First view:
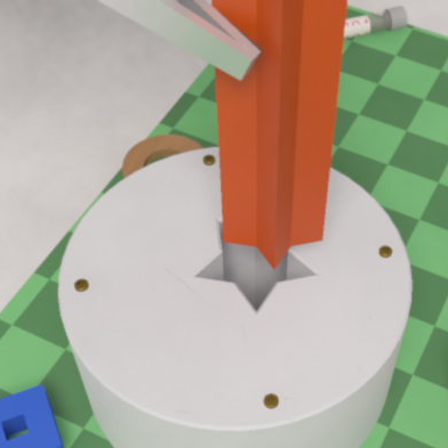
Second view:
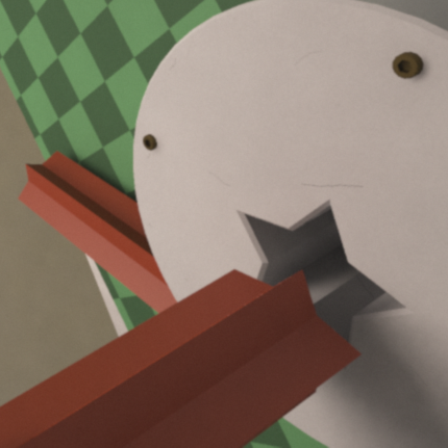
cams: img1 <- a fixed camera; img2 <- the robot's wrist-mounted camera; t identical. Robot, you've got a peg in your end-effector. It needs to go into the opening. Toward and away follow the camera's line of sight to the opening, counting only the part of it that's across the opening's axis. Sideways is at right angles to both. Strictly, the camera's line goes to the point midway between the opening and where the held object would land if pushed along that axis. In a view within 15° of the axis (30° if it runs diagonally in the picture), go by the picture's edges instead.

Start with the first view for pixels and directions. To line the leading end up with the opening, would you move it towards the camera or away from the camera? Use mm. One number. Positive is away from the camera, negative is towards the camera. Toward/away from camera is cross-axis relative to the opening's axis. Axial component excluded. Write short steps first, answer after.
The first view: leading end at (272, 230), opening at (255, 257)
The second view: leading end at (290, 322), opening at (308, 278)
Let g be the gap along the axis, d the offset away from the first view's camera, and s the offset to the right in the first view
s ≈ 5.6 mm
In the first view it looks 9.3 mm out along the axis: 0.61 g + 0.79 d - 0.01 s = 9.3
In the second view it looks 9.6 mm out along the axis: 0.73 g - 0.1 d + 0.67 s = 9.6
Solving: g = 8.7 mm, d = 5.1 mm
Final answer: -5.1

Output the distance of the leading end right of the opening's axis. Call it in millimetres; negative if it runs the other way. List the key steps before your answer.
Leading end at (272, 230), opening at (255, 257)
Gap along the axis ≈ 8.6 mm
Pushed straight in, it lands at (272, 246)
Its miss has a component of 16.6 px right
Scale that way ≈ 2.94 px/mm
Offset = 16.6 / 2.94 = 5.6 mm
Final answer: 5.6

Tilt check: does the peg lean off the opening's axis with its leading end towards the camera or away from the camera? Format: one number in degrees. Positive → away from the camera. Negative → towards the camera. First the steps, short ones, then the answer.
If it were straight, the peg would be seen about 39° from end-on
It's seen about 39° from end-on
Its tail end leans 39 - 39 = 0°
Final answer: 0

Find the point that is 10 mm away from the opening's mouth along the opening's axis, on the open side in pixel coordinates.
(255, 239)

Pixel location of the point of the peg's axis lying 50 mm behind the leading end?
(275, 119)

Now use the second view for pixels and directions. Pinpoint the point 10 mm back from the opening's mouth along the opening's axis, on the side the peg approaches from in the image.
(280, 296)

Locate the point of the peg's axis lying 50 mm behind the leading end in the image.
(128, 431)

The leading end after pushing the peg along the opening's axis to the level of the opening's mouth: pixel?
(314, 306)

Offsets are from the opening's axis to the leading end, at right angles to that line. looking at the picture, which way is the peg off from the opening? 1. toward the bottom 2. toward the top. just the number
1

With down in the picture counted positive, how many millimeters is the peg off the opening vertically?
5.8 mm

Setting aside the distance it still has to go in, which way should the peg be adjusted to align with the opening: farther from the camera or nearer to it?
Nearer
